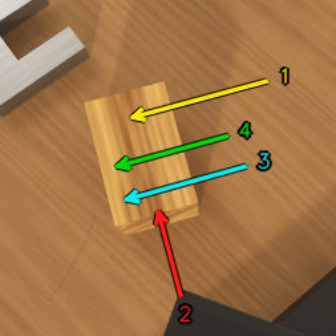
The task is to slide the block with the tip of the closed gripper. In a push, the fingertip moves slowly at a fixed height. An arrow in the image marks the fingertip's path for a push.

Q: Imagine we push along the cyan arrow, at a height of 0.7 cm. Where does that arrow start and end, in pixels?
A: From [245, 166] to [126, 199]

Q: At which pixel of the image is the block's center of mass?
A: [144, 162]

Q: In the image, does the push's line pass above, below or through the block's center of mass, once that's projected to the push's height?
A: Below it

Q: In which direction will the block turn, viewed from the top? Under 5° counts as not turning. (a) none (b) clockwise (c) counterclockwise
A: b
